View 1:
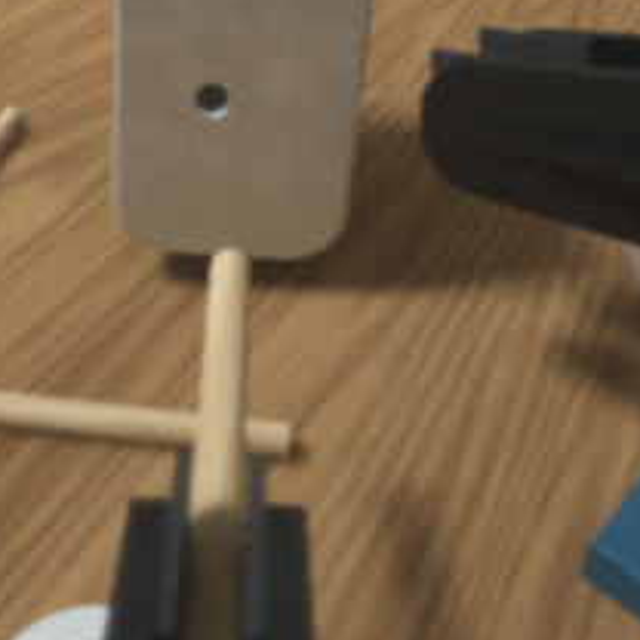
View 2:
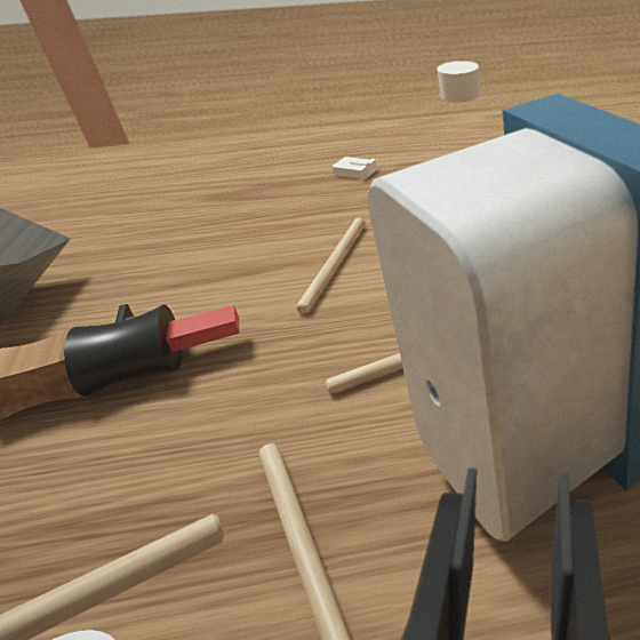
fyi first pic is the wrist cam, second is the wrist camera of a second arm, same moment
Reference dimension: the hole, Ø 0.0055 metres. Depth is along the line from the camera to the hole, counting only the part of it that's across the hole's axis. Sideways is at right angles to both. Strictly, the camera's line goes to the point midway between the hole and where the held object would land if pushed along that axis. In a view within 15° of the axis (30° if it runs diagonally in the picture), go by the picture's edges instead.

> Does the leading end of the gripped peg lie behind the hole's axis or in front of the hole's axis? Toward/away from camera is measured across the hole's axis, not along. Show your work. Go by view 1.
View 1: tip at (231, 264), hole at (212, 100)
View 2: tip at (220, 526), hole at (432, 392)
Let g be the gap along the axis, d the offset away from view 1's camera, and s the offset to the right in view 1
s ≈ 4.8 mm
In view 1 it looks 20.0 mm out along the axis: 0.52 g + 0.85 d - 0.02 s = 20.0
In view 2 it looks 40.2 mm out along the axis: 0.97 g + 0.2 d - 0.17 s = 40.2
Solving: g = 42.8 mm, d = -2.5 mm
Answer: in front
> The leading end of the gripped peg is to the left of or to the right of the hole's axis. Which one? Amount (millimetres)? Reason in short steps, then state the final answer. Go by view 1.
Tip at (231, 264), hole at (212, 100)
Gap along the axis ≈ 43.1 mm
Pushed straight in, it lands at (243, 88)
Its miss has a component of 29.9 px to the right
Scale that way ≈ 6.23 px/mm
Offset = 29.9 / 6.23 = 4.8 mm
Answer: right, 4.8 mm
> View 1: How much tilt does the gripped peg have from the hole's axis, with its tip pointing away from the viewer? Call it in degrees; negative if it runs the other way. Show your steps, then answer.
If it were straight, the gripped peg would be seen about 40° from end-on
It's seen about 32° from end-on
Its rear end leans 40 - 32 = 8° toward the viewer, so its tip points away from the viewer
Answer: 8
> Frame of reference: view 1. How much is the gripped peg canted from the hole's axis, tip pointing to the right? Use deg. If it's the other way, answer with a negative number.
0
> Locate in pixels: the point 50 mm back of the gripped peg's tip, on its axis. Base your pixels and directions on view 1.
(212, 597)
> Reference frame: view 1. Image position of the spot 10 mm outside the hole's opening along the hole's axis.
(208, 133)
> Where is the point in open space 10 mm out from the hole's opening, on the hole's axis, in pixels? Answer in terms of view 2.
(389, 416)
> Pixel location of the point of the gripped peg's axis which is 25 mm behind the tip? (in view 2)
(29, 620)
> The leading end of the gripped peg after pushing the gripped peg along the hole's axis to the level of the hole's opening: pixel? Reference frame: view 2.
(442, 397)
